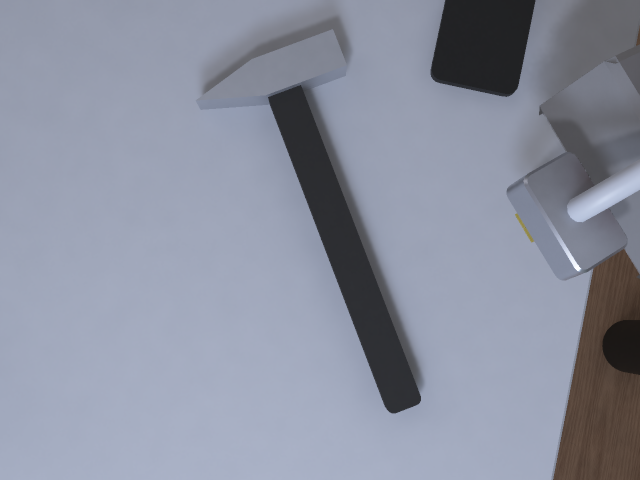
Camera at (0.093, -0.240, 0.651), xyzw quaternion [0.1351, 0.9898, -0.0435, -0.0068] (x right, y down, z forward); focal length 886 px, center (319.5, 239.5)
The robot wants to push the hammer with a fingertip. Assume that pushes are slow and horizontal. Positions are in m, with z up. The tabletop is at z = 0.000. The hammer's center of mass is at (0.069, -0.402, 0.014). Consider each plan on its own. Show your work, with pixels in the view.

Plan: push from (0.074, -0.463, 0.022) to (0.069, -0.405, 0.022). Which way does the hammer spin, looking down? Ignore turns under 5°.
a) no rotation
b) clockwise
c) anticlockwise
Center of mass: (290, 95)
Path: (261, 15) to (289, 88)
Looking along the push, its line passes 0.001 m left of the center of mass.
That leaves almost no lever to turn it.
Answer: a

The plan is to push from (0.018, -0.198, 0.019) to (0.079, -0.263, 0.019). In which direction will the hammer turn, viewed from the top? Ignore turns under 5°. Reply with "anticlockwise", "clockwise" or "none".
Center of mass: (290, 95)
Path: (435, 347) to (328, 281)
Looking along the push, its line passes 0.101 m left of the center of mass.
Pushing on the left turns it clockwise.
Answer: clockwise

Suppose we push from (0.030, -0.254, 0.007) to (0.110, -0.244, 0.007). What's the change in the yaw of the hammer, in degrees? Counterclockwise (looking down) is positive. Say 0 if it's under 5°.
Center of mass: (290, 95)
Path: (397, 276) to (293, 319)
Looking along the push, its line passes 0.152 m left of the center of mass.
Pushing on the left turns it clockwise.
Answer: -24
